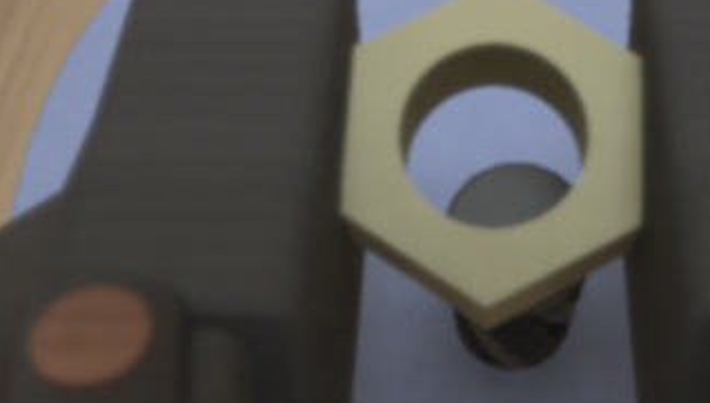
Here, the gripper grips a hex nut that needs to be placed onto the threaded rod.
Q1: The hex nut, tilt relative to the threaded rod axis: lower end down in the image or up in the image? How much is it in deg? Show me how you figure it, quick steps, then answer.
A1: Lower end at (493, 170)
10 mm back along its center line: (493, 125)
If it were straight, that would be at (493, 125)
The difference has a component of 0.0 px up in the image
At about 18.17 px/mm, that's 0.0 / 18.17 = 0.0 mm
Its upper end leans asin(0.0 / 10) = 0° that way
Final answer: 0°
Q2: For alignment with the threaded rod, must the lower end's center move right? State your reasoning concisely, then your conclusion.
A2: Lower end at (493, 170), threaded rod at (518, 235)
Gap along the axis ≈ 7.1 mm
Pushed straight on, it lands at (494, 197)
Its miss has a component of 24.3 px left
Scale that way ≈ 15.61 px/mm
Offset = 24.3 / 15.61 = 1.6 mm
Final answer: Yes
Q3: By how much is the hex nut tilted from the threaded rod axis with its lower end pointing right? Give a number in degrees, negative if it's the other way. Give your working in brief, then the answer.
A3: Lower end at (493, 170)
10 mm back along its center line: (493, 125)
If it were straight, that would be at (493, 125)
The difference has a component of 0.0 px left
At about 18.62 px/mm, that's 0.0 / 18.62 = 0.0 mm
Its upper end leans asin(0.0 / 10) = 0° that way
Final answer: 0
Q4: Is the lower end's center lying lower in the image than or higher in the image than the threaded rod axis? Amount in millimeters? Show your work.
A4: Lower end at (493, 170), threaded rod at (518, 235)
Gap along the axis ≈ 7.1 mm
Pushed straight on, it lands at (494, 197)
Its miss has a component of 37.4 px up in the image
Scale that way ≈ 15.63 px/mm
Offset = 37.4 / 15.63 = 2.4 mm
Final answer: Higher, 2.4 mm
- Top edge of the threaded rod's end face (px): (517, 161)
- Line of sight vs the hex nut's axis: 14°
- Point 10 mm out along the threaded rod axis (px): (521, 199)
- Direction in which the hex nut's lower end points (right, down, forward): [0.00, 0.41, 0.91]
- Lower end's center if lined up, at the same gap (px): (520, 210)
